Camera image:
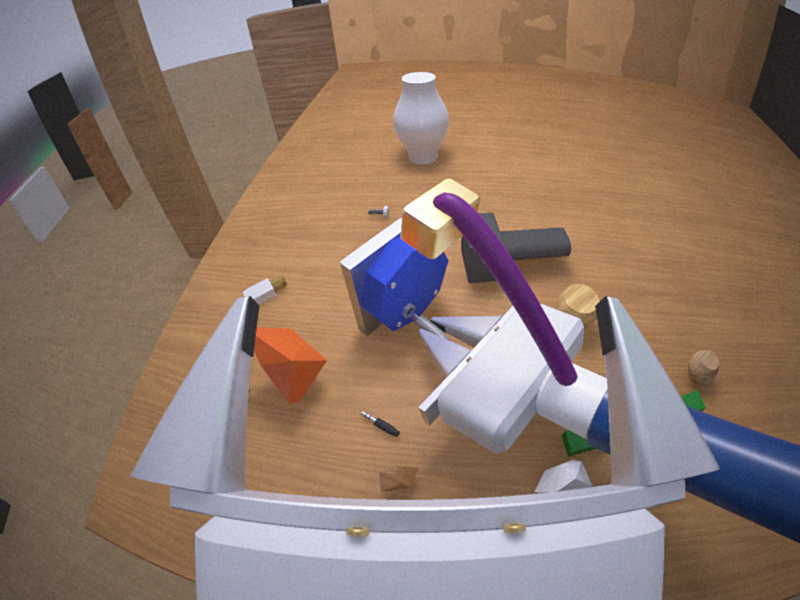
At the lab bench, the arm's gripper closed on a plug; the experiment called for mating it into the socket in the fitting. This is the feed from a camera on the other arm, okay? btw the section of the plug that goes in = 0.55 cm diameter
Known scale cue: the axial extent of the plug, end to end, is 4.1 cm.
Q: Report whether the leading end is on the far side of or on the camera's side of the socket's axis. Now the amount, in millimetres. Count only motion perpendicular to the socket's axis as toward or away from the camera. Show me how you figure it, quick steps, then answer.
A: Leading end at [410, 312], socket at [410, 311]
Gap along the axis ≈ 0.2 mm
Pushed straight in, it lands at [410, 312]
Its miss has a component of 0.3 px away from the camera
Scale that way ≈ 0.55 px/mm
Offset = 0.3 / 0.55 = 0.5 mm
Answer: 0.5 mm to the far side
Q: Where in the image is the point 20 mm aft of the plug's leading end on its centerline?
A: [427, 326]
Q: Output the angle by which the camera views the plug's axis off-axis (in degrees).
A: 63
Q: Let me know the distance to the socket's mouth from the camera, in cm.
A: 33.9 cm
